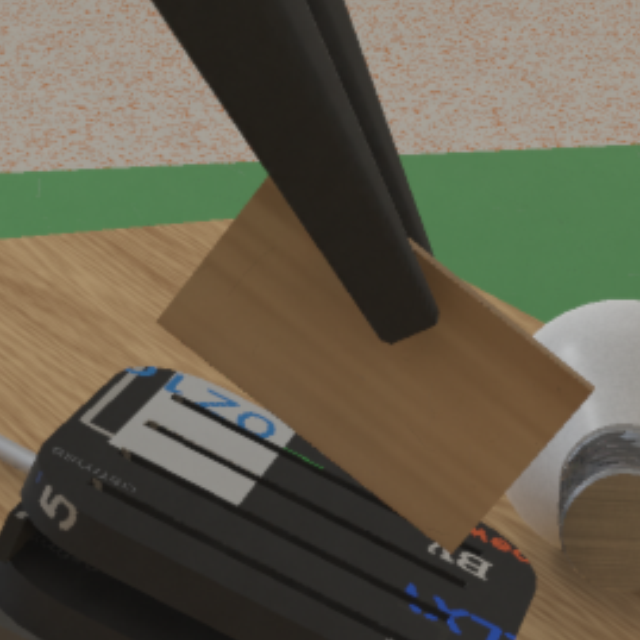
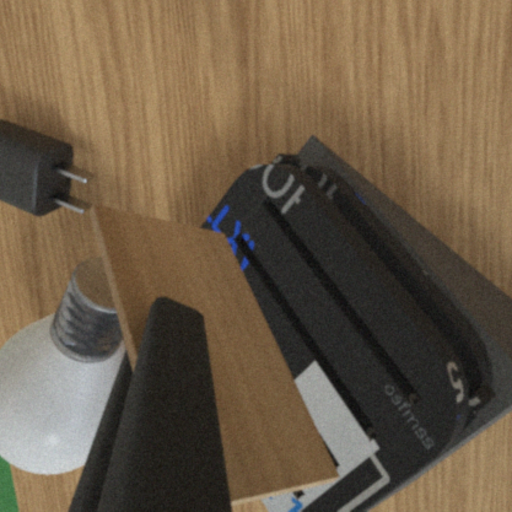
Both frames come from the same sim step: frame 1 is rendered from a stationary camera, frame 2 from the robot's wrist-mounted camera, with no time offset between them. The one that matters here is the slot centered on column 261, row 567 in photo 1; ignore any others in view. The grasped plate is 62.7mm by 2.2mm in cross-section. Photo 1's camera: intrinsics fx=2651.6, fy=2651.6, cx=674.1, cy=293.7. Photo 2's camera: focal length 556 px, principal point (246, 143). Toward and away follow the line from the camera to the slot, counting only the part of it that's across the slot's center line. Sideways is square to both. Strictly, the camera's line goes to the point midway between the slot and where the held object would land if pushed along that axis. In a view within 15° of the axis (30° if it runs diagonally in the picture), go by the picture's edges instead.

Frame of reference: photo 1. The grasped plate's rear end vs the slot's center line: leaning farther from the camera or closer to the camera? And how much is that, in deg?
Closer, 8 deg

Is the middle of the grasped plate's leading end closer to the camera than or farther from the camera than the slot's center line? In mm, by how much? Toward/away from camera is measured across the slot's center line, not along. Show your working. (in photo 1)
Photo 1: leading end at (305, 437), slot at (261, 567)
Photo 2: leading end at (270, 338), slot at (332, 289)
Let g be the gap along the axis, d the offset away from photo 1's camera, and s the offset to the right in photo 1
s ≈ -2.9 mm
In photo 1 it looks 22.7 mm out along the axis: 0.9 g + 0.43 d = 22.7
In photo 2 it looks 6.7 mm across the axis (down is positive): 0.48 d - 0.88 s = 6.7
Solving: g = 21.1 mm, d = 8.6 mm
Answer: Farther, 8.6 mm

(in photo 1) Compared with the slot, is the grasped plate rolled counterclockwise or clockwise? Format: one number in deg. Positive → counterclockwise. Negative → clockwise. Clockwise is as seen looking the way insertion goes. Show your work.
Across its leading end, its midline runs from (159, 322) to (449, 550)
Matched to the slot, that would run from (159, 322) to (449, 549)
So it's rolled about 0°
Answer: 0

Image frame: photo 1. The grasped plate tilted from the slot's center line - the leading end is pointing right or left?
Left

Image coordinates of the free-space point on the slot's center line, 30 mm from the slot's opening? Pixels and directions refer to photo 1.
(335, 417)

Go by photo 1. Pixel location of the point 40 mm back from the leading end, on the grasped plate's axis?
(442, 270)

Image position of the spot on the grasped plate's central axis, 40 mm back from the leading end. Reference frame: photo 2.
(127, 330)

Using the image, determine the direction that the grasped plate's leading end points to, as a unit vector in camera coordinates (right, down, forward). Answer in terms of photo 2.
[0.69, 0.27, 0.67]

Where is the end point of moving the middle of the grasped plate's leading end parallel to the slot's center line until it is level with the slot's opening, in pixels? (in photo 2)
(321, 320)

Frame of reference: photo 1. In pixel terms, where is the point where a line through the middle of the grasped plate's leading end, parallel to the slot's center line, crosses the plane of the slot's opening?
(255, 540)

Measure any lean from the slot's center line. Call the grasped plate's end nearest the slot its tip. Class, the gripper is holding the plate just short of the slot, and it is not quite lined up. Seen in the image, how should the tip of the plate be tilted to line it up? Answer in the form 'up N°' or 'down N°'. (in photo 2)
up 14°

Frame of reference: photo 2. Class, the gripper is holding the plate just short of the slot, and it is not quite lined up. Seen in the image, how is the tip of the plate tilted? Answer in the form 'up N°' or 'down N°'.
down 14°

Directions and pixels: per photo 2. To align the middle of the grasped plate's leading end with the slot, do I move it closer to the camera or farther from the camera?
Closer

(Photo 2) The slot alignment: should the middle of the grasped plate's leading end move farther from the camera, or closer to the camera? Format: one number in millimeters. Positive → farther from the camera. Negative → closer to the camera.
-6.4
